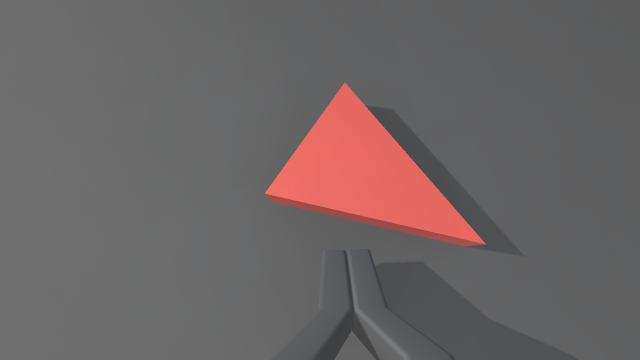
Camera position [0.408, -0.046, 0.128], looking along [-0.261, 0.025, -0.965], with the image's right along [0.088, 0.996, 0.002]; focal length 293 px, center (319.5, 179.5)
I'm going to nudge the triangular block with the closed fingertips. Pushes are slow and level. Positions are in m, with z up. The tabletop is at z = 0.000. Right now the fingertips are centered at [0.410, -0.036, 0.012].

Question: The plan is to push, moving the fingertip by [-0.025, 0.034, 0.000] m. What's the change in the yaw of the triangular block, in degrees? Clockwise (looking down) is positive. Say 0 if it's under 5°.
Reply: -32
